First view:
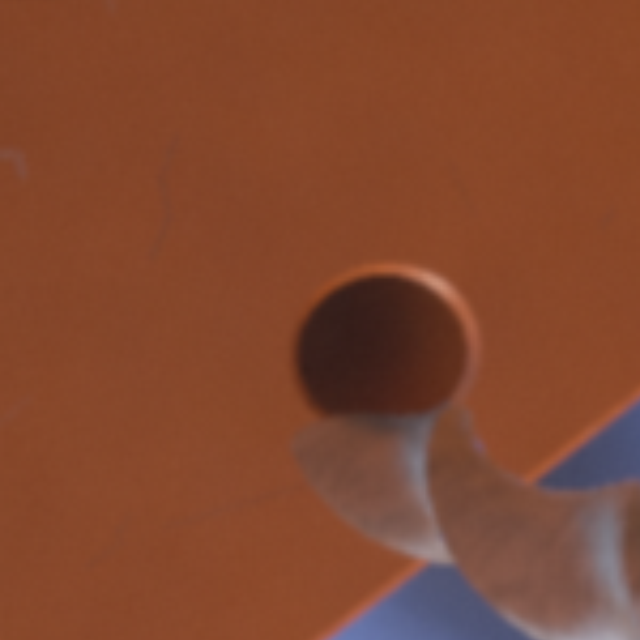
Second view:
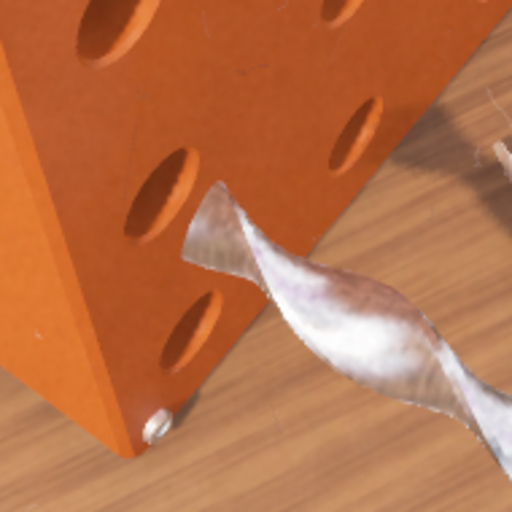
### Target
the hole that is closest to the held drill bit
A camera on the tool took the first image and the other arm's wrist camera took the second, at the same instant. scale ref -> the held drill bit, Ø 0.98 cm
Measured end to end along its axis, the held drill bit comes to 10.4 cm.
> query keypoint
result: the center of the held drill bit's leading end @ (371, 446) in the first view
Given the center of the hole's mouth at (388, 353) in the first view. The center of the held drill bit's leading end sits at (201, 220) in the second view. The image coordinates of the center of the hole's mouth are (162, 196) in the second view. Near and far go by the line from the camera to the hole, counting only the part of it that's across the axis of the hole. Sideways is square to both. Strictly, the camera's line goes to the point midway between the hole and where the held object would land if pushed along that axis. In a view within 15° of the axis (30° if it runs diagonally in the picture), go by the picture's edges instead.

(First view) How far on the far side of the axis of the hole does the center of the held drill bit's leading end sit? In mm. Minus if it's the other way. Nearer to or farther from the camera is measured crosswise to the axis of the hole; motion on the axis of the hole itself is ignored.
-1

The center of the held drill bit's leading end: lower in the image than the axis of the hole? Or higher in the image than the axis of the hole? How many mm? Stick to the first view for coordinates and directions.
lower, 6 mm

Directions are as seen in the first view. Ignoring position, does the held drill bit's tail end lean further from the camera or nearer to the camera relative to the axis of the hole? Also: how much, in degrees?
0°

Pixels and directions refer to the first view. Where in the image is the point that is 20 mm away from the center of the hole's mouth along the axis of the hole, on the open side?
(505, 401)

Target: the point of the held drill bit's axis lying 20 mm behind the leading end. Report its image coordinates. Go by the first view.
(493, 509)

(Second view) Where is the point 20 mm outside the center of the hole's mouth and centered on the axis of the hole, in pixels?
(312, 297)

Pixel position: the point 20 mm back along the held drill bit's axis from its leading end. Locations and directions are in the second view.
(361, 327)

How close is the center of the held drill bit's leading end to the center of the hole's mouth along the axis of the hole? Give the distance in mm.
8 mm

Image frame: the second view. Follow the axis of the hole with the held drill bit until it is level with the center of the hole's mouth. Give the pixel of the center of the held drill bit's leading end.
(144, 182)

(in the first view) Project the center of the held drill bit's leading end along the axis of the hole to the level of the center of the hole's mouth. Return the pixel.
(332, 426)

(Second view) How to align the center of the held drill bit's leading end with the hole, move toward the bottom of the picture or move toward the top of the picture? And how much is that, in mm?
0 mm
